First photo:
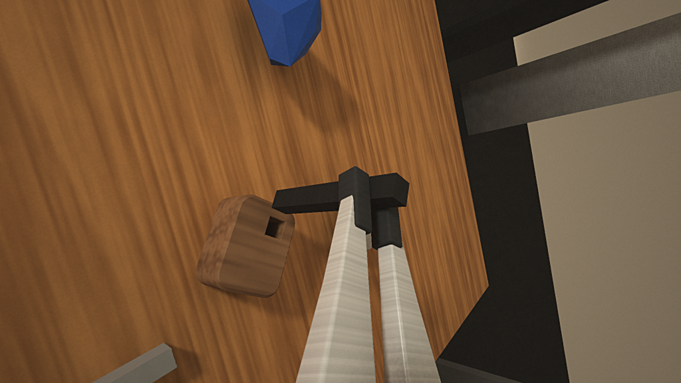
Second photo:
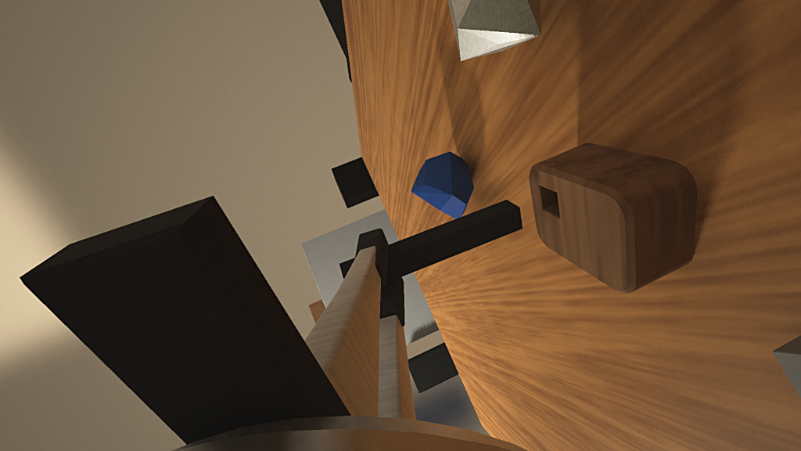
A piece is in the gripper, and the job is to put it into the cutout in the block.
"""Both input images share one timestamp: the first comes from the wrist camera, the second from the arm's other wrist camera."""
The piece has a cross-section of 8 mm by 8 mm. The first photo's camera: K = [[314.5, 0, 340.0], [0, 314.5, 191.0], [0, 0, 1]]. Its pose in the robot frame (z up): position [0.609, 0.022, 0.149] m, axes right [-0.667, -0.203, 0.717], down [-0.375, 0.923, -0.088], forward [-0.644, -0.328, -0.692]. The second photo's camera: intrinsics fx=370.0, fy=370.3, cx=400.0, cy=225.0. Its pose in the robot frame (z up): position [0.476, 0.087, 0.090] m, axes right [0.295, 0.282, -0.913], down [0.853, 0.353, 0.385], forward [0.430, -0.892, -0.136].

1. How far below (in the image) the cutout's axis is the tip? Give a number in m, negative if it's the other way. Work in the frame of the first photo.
-0.0111
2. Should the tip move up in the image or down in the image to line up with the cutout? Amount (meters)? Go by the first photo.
down, 0.0111 m
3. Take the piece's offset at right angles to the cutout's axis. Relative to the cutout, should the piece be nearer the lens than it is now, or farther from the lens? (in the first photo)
Farther
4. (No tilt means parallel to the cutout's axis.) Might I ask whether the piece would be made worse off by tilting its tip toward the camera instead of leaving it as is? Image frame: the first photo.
Yes
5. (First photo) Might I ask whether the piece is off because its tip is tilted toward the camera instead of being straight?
Yes
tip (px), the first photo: [281, 202]
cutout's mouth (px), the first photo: [275, 228]
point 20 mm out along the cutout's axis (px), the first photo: [304, 227]
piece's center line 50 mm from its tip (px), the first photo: [376, 192]
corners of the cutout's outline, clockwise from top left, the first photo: [270, 216], [285, 222], [280, 239], [265, 234]
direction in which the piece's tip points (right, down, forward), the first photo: [-0.74, 0.09, 0.66]
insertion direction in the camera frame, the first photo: [-0.72, 0.09, 0.69]
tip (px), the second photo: [514, 213]
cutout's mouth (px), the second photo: [548, 201]
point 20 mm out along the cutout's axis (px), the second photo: [491, 226]
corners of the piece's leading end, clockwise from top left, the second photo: [506, 199], [519, 207], [522, 228], [509, 219]
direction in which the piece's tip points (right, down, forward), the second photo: [0.93, -0.35, 0.14]
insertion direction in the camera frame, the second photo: [0.91, -0.38, 0.14]
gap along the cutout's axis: 0.0067 m
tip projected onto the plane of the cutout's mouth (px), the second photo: [531, 206]
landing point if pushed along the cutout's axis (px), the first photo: [272, 203]
